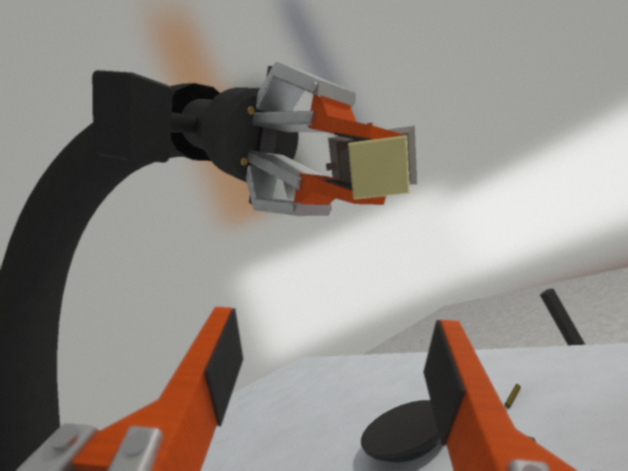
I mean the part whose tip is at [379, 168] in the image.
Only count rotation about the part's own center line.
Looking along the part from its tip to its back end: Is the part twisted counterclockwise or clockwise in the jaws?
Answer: counterclockwise

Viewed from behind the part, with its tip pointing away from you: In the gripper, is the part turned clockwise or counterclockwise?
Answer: clockwise
